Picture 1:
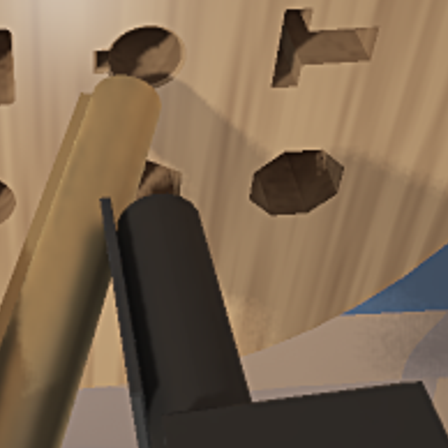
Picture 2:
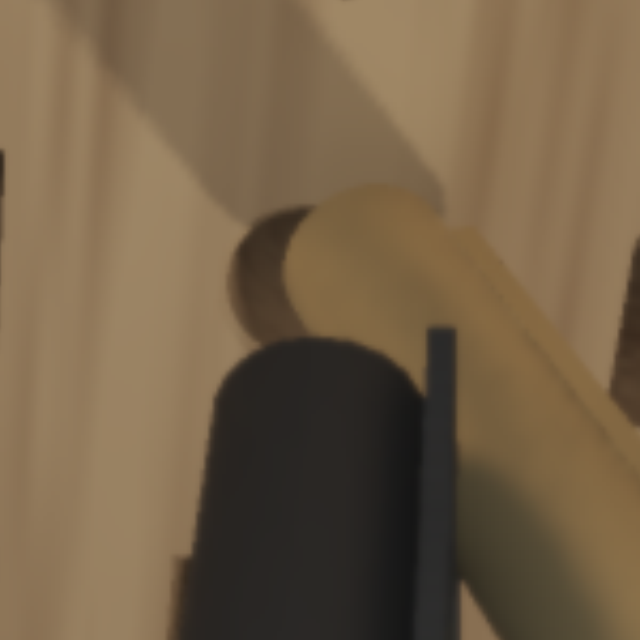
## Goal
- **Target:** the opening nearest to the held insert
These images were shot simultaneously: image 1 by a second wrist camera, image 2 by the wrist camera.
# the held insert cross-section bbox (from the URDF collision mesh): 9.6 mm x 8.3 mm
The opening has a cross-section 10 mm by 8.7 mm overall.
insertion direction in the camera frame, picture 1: [-0.03, -0.71, 0.71]
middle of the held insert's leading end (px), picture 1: [126, 102]
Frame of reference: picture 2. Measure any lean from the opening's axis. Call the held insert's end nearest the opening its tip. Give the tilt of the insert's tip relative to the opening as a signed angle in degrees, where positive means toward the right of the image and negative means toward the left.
-20°
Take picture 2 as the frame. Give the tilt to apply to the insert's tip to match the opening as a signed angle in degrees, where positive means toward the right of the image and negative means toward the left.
+20°
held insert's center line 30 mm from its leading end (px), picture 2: [594, 591]
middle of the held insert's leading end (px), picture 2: [366, 262]
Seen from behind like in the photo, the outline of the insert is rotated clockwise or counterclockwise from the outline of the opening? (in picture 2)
counterclockwise
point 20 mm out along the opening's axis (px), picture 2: [280, 505]
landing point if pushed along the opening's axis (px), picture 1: [123, 84]
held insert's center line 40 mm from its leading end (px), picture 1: [33, 384]
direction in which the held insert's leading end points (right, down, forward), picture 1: [0.31, -0.72, 0.62]
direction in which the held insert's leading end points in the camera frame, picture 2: [-0.34, -0.44, 0.83]
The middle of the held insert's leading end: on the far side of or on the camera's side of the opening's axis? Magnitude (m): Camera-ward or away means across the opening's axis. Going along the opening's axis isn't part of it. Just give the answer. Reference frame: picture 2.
camera's side, 0.0037 m
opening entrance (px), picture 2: [312, 291]
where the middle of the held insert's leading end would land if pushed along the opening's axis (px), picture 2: [370, 232]
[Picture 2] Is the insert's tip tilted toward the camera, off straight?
No.
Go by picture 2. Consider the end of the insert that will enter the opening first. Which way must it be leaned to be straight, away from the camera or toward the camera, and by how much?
Toward the camera, 3°
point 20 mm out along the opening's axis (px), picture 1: [172, 176]
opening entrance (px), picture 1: [145, 59]
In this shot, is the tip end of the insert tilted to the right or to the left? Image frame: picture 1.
It's tilted to the right.
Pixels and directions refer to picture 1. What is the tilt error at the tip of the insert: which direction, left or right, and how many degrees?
Right, 20°
